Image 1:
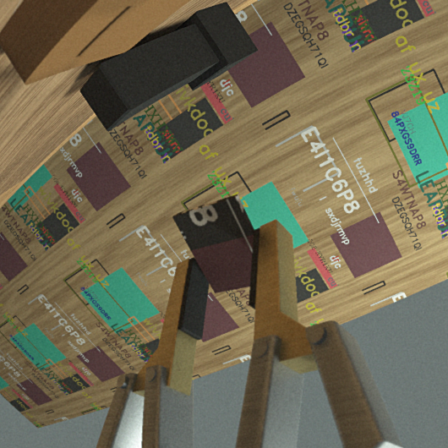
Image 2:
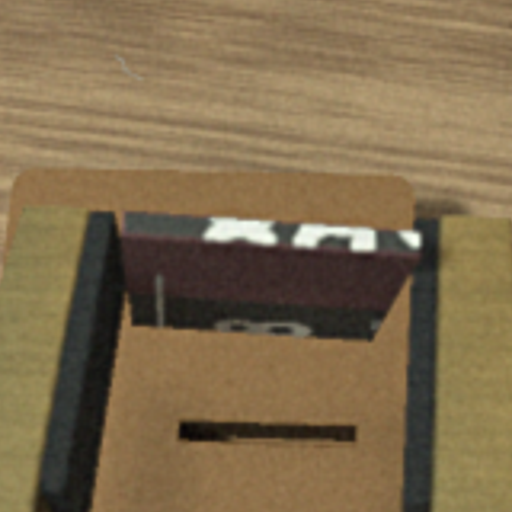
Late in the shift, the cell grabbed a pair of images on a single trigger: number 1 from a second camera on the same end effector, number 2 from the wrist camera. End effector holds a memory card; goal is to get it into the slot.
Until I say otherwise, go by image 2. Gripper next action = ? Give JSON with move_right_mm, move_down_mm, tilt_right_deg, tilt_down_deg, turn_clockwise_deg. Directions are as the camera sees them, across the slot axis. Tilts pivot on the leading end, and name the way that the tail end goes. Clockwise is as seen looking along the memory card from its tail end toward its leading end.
{"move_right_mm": -4.9, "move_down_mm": -0.1, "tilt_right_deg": -9, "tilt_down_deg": -1, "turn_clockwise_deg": 0}
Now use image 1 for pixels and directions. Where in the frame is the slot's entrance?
[101, 33]
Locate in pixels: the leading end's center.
[203, 205]
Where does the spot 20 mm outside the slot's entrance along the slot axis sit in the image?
[137, 85]
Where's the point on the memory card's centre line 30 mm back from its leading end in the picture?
[242, 281]
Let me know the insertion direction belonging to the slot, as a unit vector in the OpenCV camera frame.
[-0.51, -0.76, -0.40]
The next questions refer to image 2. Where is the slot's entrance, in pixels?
[267, 433]
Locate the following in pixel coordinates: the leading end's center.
[252, 324]
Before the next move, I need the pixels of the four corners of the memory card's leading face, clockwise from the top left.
[133, 305], [372, 321], [371, 342], [131, 326]
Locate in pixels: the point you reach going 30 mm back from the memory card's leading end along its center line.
[270, 239]
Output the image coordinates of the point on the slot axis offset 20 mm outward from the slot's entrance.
[250, 404]
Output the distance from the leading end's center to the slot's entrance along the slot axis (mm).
62 mm
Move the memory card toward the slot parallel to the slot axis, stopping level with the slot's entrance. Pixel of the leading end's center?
[302, 433]
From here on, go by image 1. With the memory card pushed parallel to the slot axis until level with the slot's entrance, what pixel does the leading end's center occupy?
[91, 43]
